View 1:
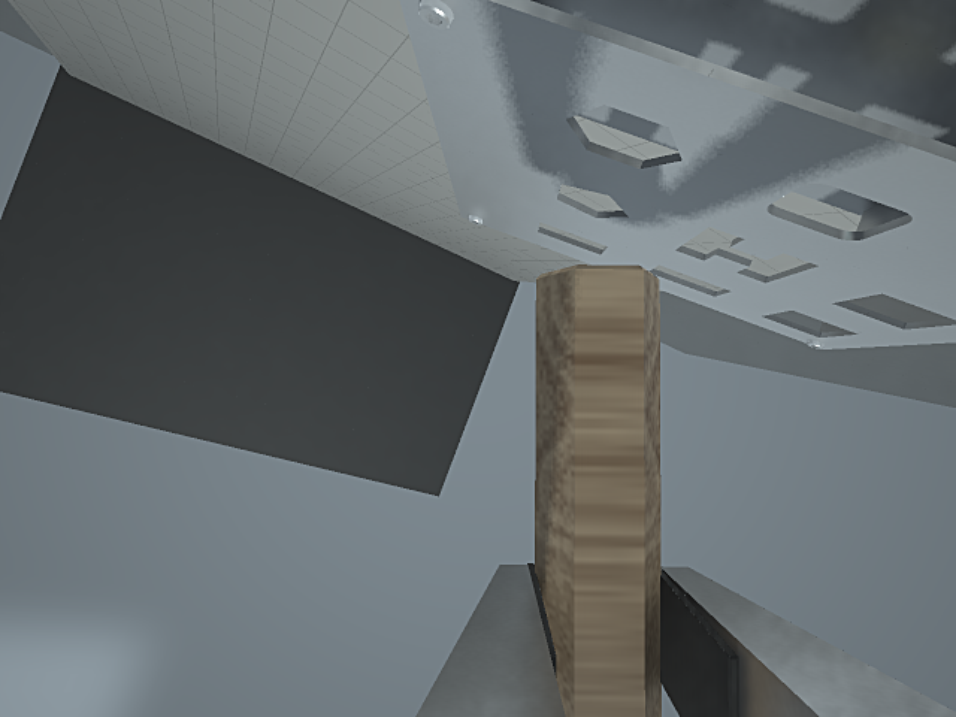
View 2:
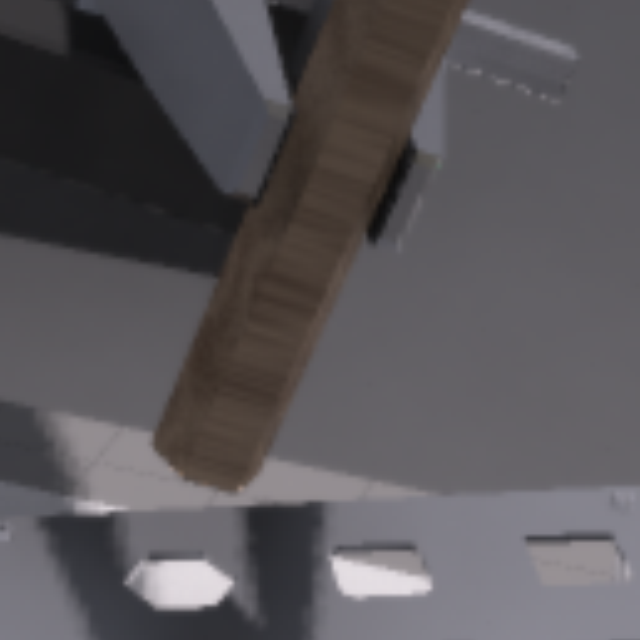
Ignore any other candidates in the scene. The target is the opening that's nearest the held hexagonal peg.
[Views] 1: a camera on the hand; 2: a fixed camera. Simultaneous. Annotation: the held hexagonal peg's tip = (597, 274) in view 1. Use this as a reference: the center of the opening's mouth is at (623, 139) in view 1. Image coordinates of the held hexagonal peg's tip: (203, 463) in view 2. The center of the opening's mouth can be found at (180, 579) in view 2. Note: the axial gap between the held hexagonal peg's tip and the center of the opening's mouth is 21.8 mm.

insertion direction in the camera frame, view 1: [0.35, -0.94, 0.01]
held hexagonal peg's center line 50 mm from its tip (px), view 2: (319, 191)
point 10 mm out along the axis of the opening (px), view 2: (181, 529)
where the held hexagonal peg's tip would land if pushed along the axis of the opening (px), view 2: (200, 575)
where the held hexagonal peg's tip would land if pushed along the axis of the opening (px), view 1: (646, 144)
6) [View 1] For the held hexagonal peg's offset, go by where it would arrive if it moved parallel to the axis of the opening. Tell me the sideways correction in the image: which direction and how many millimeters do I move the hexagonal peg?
Left, 3.6 mm
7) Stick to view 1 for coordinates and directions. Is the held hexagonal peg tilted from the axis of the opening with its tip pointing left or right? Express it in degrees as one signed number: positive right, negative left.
-20
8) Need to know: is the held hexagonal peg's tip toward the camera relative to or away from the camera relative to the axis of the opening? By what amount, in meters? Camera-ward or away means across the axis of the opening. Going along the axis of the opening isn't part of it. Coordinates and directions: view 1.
toward, 0.0008 m
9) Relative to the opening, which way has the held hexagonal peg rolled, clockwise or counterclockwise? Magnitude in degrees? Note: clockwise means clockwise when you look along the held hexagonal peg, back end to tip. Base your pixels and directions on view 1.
clockwise, 1°
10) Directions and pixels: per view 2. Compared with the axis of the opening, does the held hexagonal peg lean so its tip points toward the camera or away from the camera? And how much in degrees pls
toward, 4°
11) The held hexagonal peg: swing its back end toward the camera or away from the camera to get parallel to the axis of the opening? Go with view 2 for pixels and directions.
toward
